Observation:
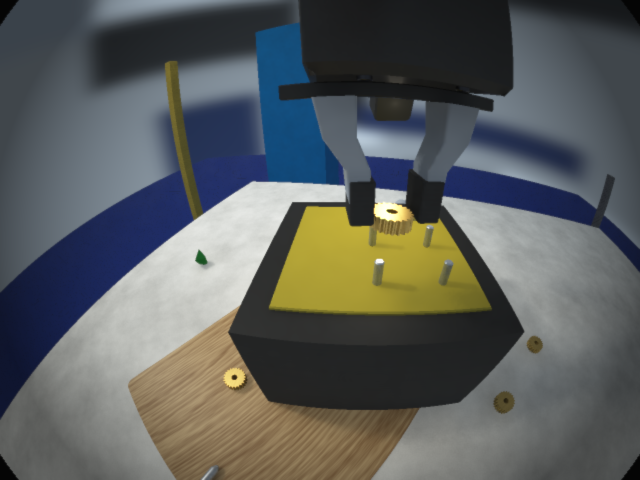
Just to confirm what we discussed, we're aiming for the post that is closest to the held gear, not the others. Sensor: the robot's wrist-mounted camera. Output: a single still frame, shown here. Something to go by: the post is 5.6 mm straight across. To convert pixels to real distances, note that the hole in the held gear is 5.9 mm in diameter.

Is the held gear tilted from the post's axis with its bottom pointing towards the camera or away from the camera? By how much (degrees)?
towards, 2°
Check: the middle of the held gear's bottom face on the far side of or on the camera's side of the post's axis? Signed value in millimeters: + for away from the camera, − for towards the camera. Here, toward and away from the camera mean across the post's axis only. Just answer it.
-5.0
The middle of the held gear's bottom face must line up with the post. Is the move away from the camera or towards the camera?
away
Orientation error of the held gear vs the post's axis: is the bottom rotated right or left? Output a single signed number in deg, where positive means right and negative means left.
-3
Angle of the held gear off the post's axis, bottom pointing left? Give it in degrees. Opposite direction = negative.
+3
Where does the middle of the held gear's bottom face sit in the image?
(389, 224)
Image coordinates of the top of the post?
(379, 260)
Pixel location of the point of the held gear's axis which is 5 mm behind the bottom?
(391, 215)
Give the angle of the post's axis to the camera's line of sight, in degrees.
54°
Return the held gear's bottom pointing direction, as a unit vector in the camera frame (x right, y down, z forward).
[-0.01, 0.86, 0.51]
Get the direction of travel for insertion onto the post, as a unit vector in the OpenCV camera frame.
[0.04, 0.85, 0.53]
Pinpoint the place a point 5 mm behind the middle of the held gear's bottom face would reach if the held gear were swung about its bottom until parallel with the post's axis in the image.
(390, 215)
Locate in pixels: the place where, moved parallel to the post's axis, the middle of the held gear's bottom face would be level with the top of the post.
(384, 267)
